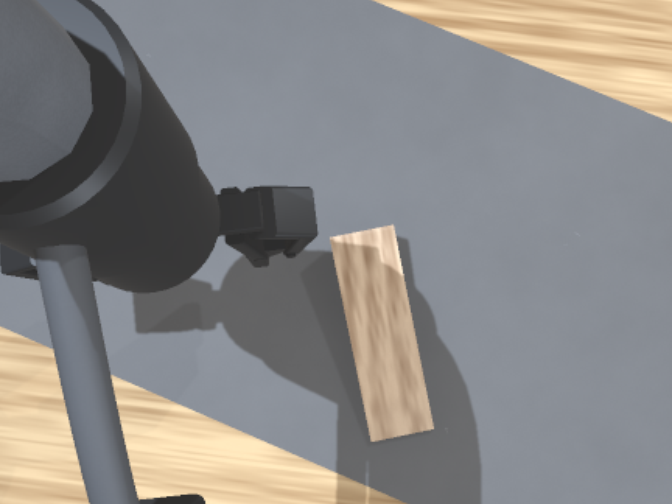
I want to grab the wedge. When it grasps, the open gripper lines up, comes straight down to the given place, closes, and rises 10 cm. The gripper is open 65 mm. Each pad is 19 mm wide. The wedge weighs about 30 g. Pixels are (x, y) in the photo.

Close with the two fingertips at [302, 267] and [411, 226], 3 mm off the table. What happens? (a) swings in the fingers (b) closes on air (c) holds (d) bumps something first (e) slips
c
